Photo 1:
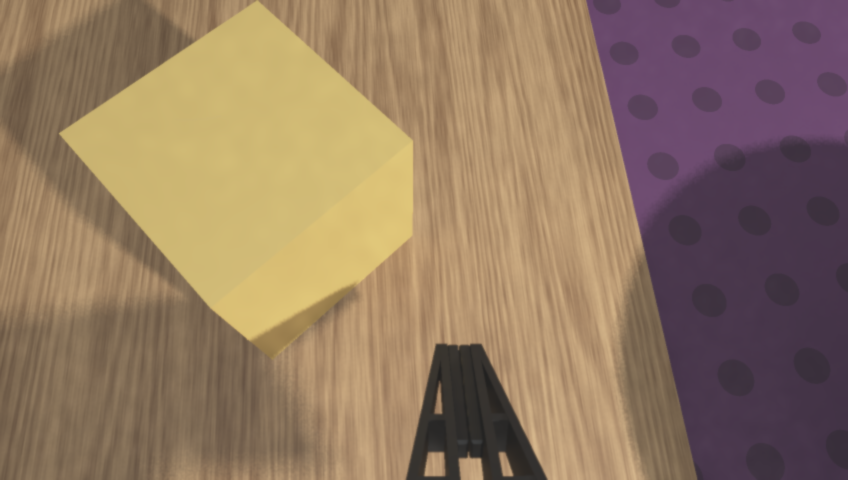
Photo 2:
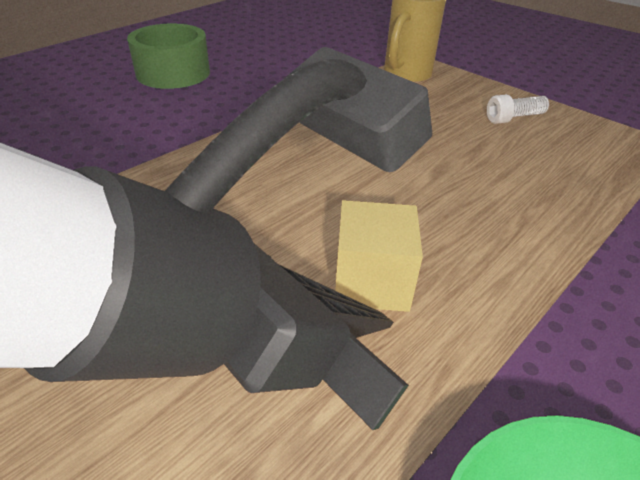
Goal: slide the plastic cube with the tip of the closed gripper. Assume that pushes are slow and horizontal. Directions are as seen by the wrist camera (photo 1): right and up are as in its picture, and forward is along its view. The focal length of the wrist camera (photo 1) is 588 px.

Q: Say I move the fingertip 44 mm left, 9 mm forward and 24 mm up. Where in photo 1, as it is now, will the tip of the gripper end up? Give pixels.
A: (267, 241)

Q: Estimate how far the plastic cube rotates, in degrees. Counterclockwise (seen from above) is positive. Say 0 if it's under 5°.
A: -17
